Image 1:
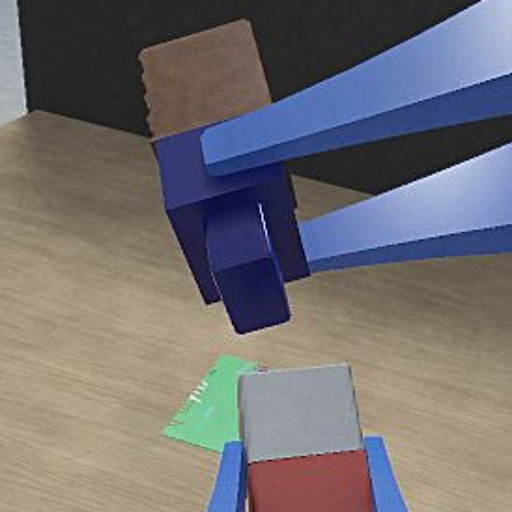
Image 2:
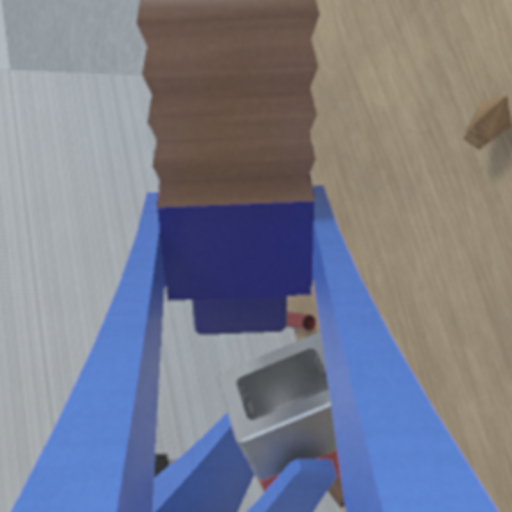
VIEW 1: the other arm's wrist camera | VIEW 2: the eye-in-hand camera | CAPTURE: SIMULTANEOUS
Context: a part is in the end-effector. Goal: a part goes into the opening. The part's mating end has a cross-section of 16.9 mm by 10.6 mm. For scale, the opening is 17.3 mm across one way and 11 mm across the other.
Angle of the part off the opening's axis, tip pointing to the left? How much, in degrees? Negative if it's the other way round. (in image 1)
-3
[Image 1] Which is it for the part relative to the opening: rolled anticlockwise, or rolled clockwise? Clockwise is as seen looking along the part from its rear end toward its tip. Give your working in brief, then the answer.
Across its tip, its midline runs from [225, 305] to [281, 290]
Matched to the opening, that would run from [224, 301] to [282, 294]
So it's rolled about 12° clockwise
Answer: Clockwise
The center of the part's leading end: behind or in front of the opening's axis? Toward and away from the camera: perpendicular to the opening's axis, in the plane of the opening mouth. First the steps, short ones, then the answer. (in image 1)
Image 1: tip at [253, 297], opening at [290, 397]
Image 2: tip at [240, 314], opening at [282, 383]
Let g be the gap along the axis, d the offset away from image 1's camera, and s the offset to the right in image 1
s ≈ -3.7 mm
In image 1 it looks 17.5 mm out along the axis: 0.93 g - 0.37 d - 0.01 s = 17.5
In image 2 it looks -2.1 mm across the axis (right is positive): 0.99 d - 0.13 s = -2.1
Solving: g = 17.7 mm, d = -2.6 mm
Answer: In front
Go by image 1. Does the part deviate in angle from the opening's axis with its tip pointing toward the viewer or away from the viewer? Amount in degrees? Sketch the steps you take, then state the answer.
Tip at [253, 297]
50 mm back along its center line: [217, 123]
If it were straight, that would be at [220, 62]
The difference has a component of 51.4 px away from the viewer
At about 3.77 px/mm, that's 51.4 / 3.77 = 13.6 mm
Its rear end leans asin(13.6 / 50) = 16° that way, so its tip points toward the viewer
Answer: 16 degrees toward
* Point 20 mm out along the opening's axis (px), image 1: [274, 290]
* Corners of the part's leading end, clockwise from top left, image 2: [197, 298], [281, 294], [285, 331], [196, 335]
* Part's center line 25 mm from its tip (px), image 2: [235, 202]
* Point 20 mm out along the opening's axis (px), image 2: [253, 316]
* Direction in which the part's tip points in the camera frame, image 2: [0.04, 0.83, 0.56]
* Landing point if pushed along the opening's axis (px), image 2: [266, 372]
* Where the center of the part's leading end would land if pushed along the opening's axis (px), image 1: [266, 394]
